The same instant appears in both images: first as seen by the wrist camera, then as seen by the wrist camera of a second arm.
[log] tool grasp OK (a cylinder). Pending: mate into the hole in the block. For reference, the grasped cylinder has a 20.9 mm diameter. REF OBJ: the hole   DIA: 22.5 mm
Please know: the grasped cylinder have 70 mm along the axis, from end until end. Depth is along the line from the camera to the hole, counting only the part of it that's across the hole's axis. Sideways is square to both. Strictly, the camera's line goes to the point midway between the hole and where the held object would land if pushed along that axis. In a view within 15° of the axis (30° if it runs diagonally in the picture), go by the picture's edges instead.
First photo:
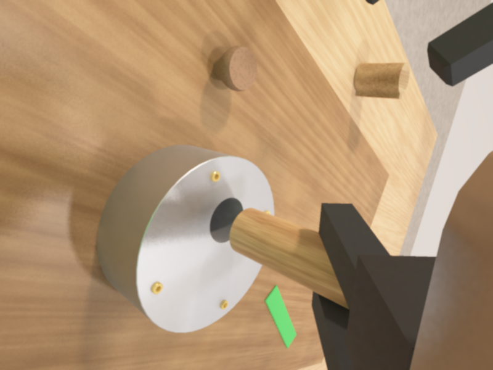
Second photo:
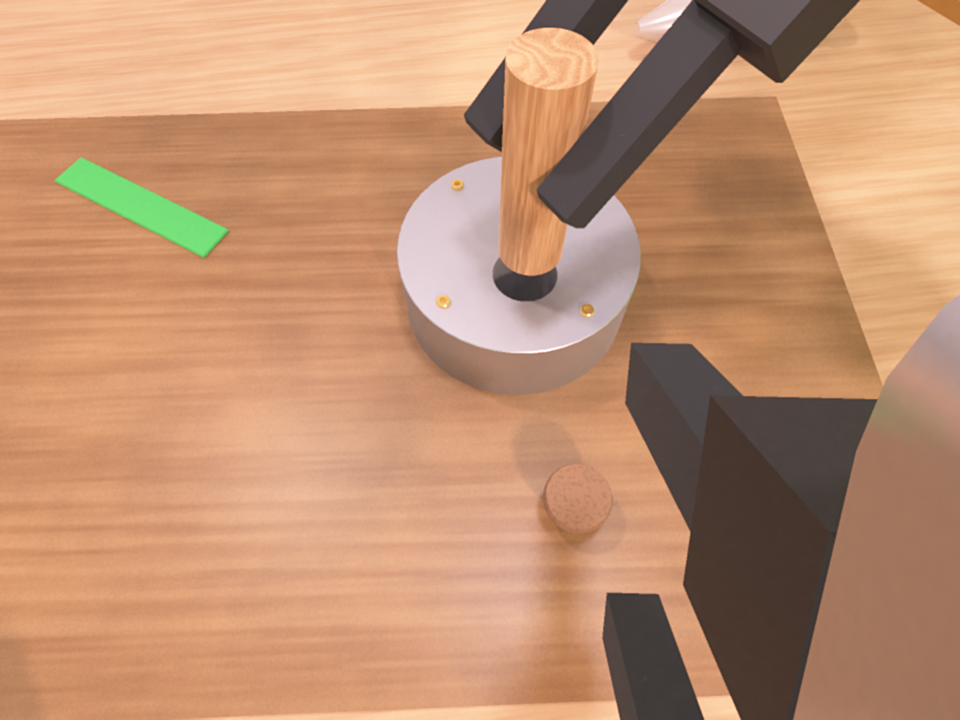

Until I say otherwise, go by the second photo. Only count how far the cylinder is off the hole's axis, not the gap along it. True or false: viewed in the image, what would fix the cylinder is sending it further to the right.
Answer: False
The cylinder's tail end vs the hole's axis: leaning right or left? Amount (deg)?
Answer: 0°
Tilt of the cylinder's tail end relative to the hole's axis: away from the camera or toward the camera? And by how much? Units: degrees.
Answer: 0°
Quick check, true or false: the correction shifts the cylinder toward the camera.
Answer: True
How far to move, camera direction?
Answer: 1 mm toward the camera.
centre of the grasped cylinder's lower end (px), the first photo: (245, 230)
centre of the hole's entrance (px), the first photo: (227, 220)
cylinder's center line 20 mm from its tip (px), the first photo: (282, 245)
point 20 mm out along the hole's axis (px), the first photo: (259, 234)
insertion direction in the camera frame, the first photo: [-0.74, -0.23, 0.64]
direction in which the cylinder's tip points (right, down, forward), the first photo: [-0.74, -0.23, 0.64]
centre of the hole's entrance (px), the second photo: (524, 274)
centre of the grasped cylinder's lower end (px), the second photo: (530, 249)
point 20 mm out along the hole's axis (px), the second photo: (528, 237)
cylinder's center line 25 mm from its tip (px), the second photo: (536, 195)
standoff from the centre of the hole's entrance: 13 mm
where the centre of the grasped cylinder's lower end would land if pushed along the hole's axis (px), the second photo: (527, 272)
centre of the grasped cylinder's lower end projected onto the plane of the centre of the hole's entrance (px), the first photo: (225, 221)
